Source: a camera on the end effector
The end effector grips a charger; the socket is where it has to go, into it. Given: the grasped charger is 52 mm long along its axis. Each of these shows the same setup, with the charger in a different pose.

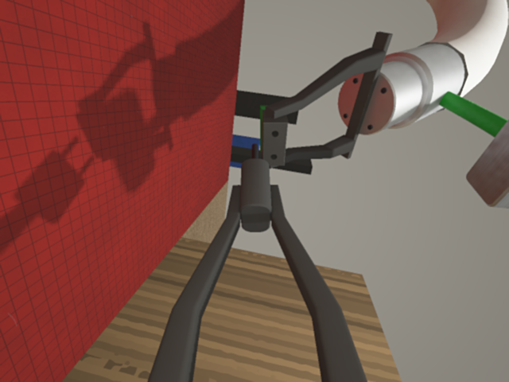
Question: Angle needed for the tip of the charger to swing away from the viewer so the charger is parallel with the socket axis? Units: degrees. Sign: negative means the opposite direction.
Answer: 12
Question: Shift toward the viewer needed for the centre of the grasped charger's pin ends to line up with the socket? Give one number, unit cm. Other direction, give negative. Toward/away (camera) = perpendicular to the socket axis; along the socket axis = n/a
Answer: 0.5

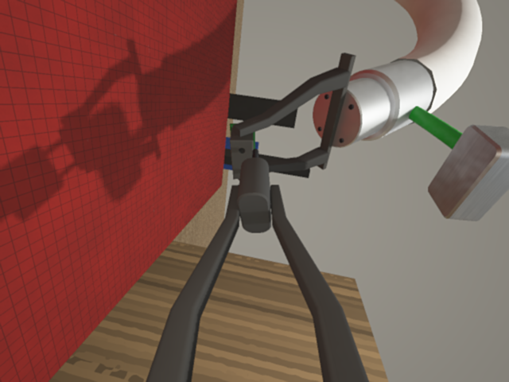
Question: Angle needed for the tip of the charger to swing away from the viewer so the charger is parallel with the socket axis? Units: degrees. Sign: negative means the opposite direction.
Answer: 0
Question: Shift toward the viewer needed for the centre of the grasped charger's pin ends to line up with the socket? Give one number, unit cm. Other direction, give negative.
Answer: -0.2
